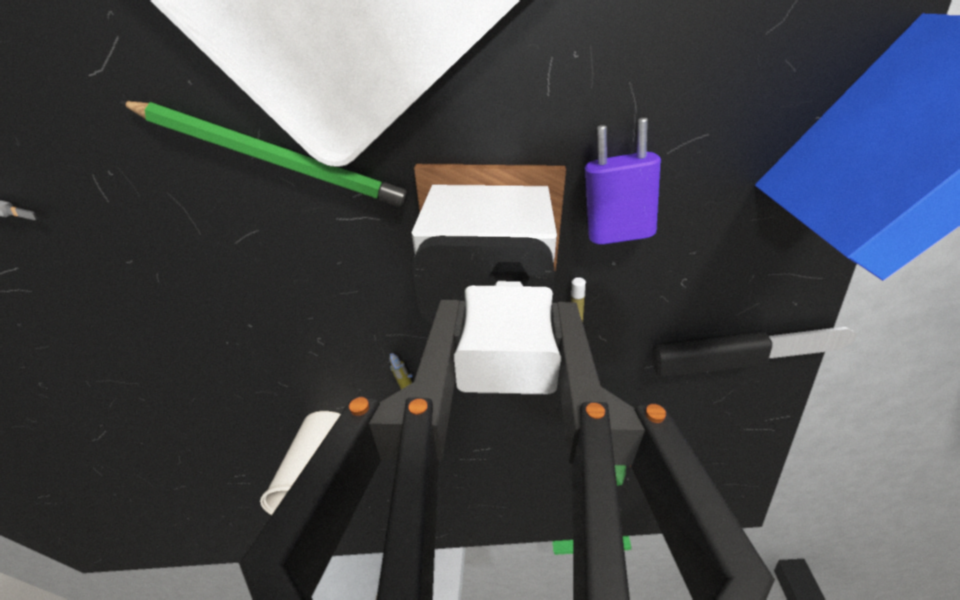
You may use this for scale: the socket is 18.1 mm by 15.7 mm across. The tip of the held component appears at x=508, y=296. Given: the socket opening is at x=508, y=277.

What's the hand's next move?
It's lined up and straight, so guide it straight in.
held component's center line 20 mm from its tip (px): x=507, y=330
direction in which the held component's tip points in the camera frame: [0.03, -0.61, 0.79]
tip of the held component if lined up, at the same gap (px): x=508, y=296
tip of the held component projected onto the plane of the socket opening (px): x=508, y=277
